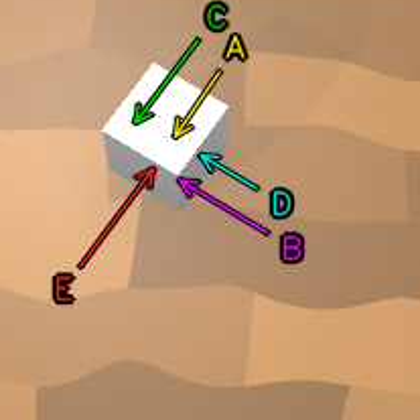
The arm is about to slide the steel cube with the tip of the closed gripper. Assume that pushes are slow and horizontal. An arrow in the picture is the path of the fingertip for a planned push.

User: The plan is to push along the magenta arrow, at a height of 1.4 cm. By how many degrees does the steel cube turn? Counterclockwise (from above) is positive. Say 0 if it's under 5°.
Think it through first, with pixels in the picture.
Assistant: The push goes from [267, 233] to [180, 180].
In the picture, it goes mostly left.
The center of mass is at [167, 138].
The push's line passes below the center of mass.
Pushing left, below the center of mass, turns it clockwise.
Answer: -16
